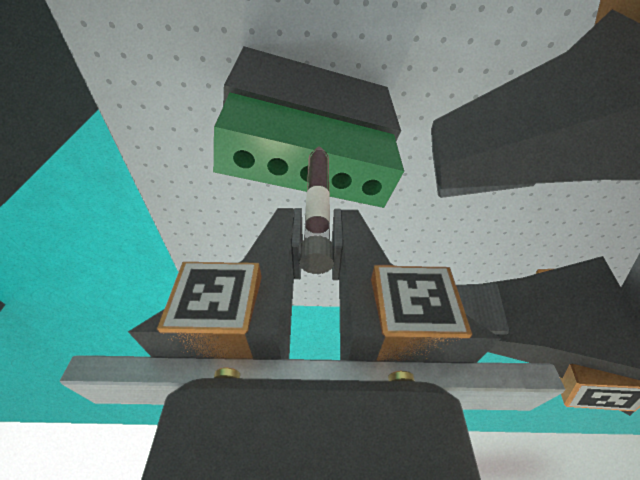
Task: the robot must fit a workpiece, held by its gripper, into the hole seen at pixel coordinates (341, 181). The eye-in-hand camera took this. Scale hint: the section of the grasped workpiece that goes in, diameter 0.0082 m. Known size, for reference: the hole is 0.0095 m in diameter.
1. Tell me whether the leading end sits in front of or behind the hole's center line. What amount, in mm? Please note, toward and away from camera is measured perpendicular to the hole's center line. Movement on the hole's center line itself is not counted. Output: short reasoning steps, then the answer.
Leading end at [319, 148], hole at [341, 181]
Gap along the axis ≈ 0.6 mm
Pushed straight in, it lands at [319, 147]
Its miss has a component of 33.8 px toward the viewer
Scale that way ≈ 1.9 px/mm
Offset = 33.8 / 1.9 = 17.8 mm
Final answer: in front, 17.8 mm
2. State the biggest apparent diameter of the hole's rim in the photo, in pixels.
20 px
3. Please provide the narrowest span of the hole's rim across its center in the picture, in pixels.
16 px
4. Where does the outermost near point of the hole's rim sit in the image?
[341, 172]
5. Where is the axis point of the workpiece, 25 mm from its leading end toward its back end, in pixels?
[318, 185]
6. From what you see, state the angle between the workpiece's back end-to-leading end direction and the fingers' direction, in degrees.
0°
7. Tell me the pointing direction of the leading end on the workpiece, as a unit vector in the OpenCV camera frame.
[0.01, -0.74, 0.67]
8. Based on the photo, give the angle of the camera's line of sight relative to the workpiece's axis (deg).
32°
